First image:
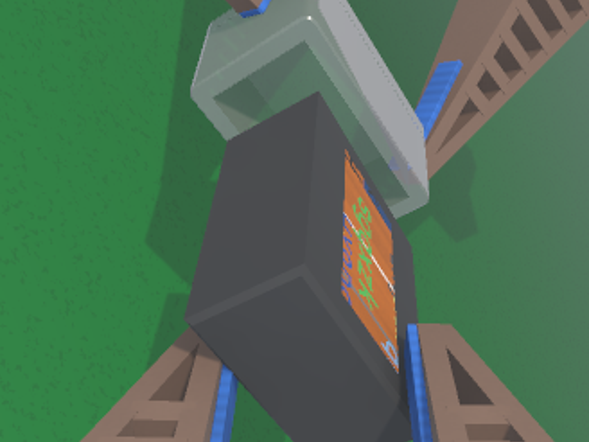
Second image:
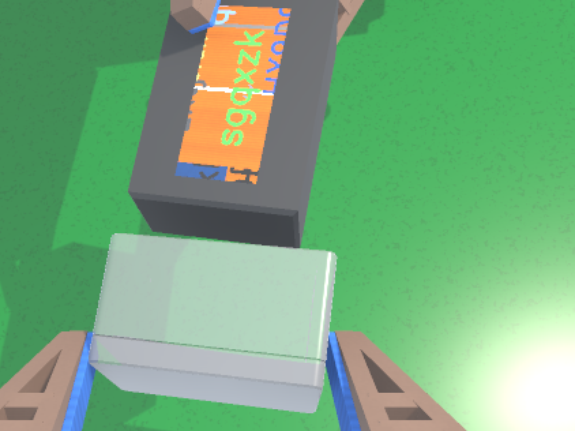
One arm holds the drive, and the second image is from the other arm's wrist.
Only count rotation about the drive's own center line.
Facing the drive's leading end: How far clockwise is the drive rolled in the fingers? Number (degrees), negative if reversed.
31
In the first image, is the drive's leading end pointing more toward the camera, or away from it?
away
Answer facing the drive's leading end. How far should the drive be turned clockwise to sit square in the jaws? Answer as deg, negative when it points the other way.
-31
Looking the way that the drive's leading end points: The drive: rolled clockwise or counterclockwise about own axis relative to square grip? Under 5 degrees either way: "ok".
counterclockwise
